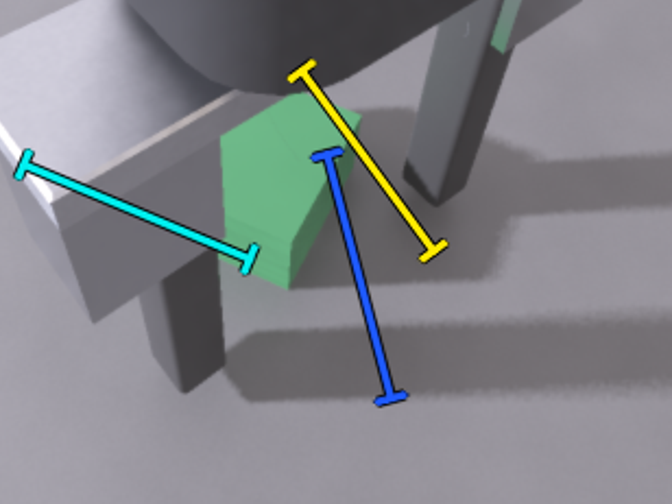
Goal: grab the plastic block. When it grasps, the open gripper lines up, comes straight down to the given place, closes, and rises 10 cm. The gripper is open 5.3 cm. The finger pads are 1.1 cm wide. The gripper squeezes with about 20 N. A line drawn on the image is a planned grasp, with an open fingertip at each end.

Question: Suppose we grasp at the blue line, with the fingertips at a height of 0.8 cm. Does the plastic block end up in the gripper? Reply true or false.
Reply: false
